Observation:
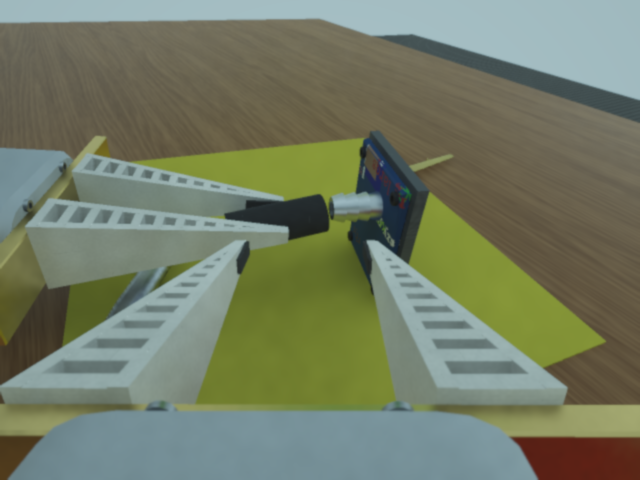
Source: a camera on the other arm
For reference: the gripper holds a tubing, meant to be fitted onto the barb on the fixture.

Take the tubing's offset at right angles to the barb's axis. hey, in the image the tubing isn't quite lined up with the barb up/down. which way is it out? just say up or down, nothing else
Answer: down

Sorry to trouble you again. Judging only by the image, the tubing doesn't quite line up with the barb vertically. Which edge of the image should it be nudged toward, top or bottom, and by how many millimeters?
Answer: Top, 1.8 mm

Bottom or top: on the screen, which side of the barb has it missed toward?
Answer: bottom

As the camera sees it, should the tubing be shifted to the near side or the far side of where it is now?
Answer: the near side

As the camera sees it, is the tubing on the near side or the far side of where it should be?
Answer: the far side

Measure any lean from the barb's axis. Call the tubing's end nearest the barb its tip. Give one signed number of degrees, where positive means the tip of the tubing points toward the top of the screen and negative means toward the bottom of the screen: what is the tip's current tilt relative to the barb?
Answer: 9

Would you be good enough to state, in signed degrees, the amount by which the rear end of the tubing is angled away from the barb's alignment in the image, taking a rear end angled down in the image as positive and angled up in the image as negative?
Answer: +9°

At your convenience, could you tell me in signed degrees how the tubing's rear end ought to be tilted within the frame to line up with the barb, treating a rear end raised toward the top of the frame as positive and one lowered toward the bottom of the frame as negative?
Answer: +9°
